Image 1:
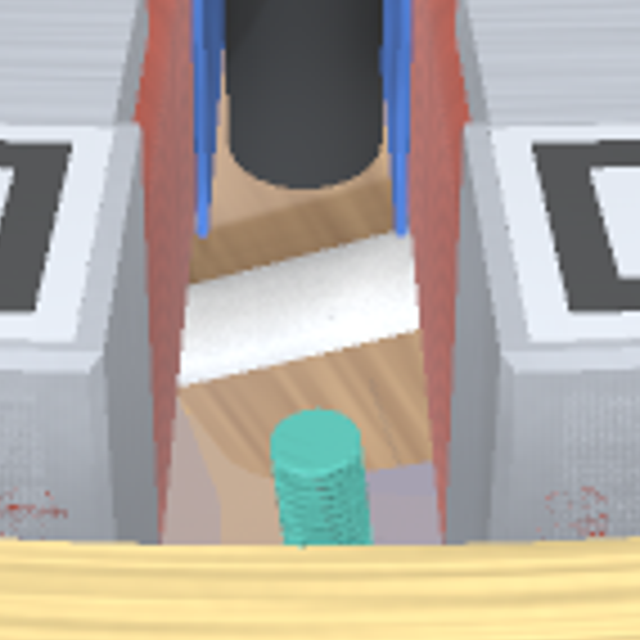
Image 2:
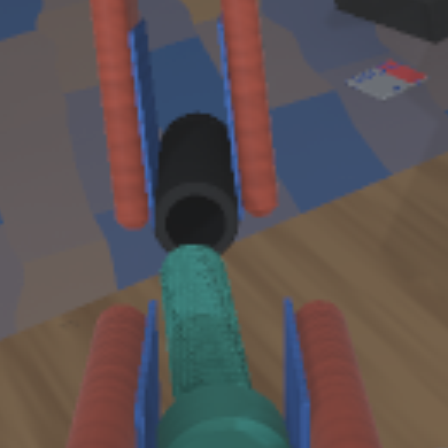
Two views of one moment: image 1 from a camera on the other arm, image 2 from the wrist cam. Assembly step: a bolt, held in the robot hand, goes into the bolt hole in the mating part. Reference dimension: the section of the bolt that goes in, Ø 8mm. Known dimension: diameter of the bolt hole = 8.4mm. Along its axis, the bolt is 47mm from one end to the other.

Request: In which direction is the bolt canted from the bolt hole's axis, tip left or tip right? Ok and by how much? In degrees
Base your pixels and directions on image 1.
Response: left, 4°

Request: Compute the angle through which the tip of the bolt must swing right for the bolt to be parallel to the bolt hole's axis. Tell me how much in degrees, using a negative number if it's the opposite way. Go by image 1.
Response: +4

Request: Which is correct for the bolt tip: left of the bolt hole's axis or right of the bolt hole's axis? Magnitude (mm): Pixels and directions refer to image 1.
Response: right, 0.4 mm

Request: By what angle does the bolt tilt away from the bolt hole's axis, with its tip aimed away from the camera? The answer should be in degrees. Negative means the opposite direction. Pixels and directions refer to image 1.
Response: 0

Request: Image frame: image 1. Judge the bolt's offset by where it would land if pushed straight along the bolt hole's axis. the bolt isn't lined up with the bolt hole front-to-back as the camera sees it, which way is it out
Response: forward, toward the camera

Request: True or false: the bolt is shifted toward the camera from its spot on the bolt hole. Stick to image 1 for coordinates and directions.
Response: True
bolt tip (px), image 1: [314, 439]
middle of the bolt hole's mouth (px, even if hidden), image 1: [305, 144]
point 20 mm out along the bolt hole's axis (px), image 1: [308, 329]
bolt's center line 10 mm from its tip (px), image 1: [324, 513]
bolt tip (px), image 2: [192, 273]
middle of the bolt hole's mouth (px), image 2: [195, 223]
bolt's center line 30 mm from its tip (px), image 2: [212, 392]
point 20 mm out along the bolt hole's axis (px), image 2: [194, 282]
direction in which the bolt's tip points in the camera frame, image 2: [-0.07, -0.33, 0.94]
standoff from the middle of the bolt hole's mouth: 28.5 mm
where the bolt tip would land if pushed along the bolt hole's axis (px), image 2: [194, 190]
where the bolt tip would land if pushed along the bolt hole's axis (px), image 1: [311, 184]
